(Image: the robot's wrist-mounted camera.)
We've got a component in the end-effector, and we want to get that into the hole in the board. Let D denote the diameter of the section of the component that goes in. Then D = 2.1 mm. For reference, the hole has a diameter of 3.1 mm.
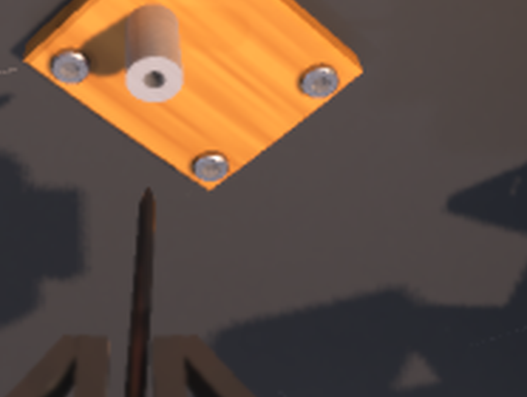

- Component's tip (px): [148, 187]
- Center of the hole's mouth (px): [154, 80]
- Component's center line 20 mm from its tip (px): [140, 314]
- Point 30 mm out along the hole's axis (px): [161, 237]
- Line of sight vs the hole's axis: 37 deg
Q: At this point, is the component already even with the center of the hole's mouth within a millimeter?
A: No
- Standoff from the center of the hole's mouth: 20.0 mm
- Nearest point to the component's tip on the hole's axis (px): [158, 177]
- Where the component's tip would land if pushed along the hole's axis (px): [146, 89]
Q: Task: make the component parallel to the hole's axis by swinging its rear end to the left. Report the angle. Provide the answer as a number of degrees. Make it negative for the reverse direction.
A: -3
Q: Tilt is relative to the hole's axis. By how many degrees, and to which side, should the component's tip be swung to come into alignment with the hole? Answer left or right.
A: 3 degrees, left
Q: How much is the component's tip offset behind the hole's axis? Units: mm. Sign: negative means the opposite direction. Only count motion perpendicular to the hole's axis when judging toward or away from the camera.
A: 1.7
